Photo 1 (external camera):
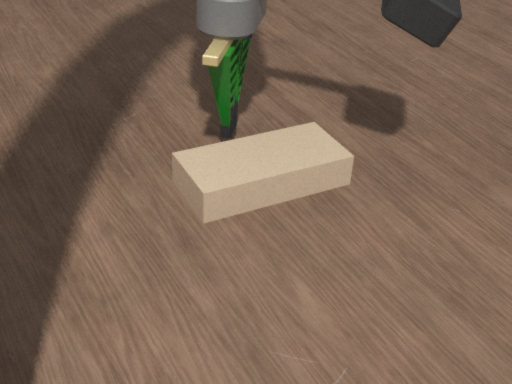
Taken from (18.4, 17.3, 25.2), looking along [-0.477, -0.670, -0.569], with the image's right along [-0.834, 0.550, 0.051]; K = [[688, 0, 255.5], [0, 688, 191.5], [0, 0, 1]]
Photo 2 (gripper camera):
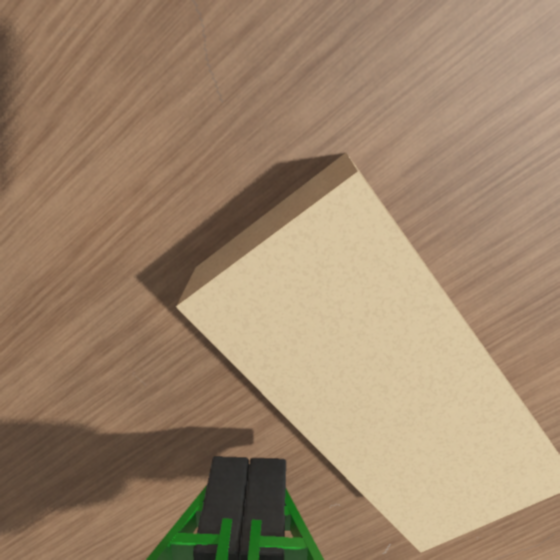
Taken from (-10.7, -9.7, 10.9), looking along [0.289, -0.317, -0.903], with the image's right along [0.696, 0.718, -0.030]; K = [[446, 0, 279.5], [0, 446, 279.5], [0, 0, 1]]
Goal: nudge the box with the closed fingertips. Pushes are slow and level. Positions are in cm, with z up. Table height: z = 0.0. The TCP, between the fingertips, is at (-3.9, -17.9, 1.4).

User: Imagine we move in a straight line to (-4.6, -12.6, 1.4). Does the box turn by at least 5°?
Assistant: Yes.

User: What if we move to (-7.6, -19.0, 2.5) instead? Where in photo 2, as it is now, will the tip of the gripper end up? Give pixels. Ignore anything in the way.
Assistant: (113, 444)

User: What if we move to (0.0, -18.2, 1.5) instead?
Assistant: (329, 542)

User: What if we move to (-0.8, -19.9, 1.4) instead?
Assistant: (272, 546)
